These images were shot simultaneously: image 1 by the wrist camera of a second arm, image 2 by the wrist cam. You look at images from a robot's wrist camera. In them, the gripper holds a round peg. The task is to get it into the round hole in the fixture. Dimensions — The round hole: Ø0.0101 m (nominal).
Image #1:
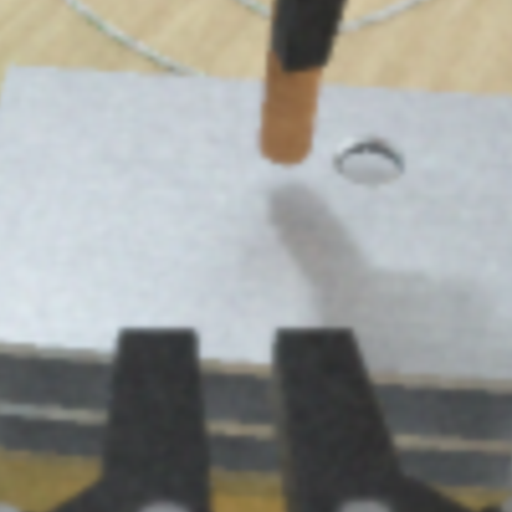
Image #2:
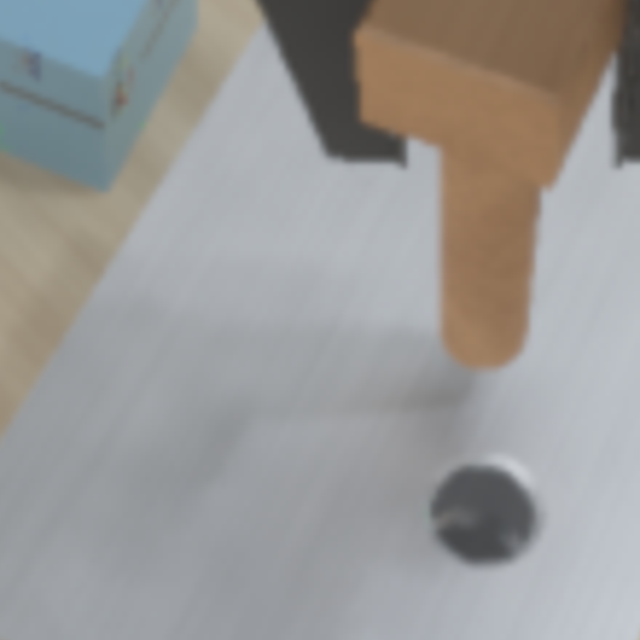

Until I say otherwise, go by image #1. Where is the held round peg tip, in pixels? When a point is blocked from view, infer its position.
(284, 149)
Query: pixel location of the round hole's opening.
(369, 160)
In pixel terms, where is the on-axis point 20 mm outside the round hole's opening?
(376, 65)
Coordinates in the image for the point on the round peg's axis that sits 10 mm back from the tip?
(289, 104)
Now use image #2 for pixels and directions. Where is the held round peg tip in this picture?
(484, 334)
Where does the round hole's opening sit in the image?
(484, 509)
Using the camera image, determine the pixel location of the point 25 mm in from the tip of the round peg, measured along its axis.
(490, 203)
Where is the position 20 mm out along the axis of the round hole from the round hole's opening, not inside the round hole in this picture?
(508, 422)
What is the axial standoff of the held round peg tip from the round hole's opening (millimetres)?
7.3 mm
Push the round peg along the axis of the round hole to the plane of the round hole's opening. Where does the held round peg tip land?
(476, 368)
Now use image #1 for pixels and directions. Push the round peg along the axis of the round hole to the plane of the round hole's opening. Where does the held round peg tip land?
(283, 183)
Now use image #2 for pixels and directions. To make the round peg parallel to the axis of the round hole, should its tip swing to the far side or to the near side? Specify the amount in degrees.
near side, 3 degrees
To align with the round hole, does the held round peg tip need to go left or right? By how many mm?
right, 4.0 mm
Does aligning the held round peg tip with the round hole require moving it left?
no
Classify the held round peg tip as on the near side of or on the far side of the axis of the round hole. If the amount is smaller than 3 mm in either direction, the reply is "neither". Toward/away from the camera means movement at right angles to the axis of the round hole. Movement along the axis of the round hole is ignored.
far side
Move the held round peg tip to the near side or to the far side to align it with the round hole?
near side
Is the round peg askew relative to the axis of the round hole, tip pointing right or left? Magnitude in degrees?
right, 4 degrees
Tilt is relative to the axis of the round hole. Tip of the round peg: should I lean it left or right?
Left.
